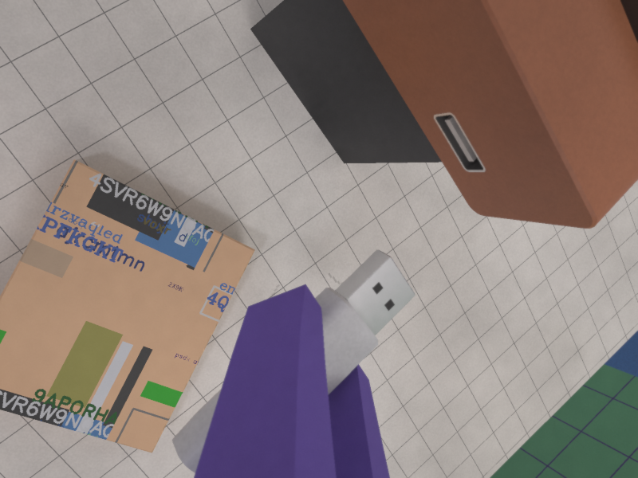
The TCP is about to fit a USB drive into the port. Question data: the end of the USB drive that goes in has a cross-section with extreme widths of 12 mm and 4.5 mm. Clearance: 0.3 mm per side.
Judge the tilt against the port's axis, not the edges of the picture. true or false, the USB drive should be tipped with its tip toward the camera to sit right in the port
false
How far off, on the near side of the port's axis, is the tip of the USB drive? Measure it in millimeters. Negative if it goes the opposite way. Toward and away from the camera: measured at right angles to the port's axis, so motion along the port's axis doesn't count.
-12
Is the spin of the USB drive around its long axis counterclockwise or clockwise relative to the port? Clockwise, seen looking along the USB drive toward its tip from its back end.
clockwise
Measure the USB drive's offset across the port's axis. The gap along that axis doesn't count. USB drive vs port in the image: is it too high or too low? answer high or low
low
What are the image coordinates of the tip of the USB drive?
(397, 272)
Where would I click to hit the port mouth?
(459, 143)
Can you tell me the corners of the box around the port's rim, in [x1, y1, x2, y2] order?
[434, 114, 484, 170]
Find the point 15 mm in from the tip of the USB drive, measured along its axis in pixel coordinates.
(343, 325)
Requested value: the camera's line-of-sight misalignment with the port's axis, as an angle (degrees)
59°
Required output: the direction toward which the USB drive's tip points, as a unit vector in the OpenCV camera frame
[0.72, -0.67, 0.16]
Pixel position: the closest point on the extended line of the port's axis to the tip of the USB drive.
(375, 222)
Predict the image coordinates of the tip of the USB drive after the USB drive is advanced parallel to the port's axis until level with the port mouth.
(471, 198)
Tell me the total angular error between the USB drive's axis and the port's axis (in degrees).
3°
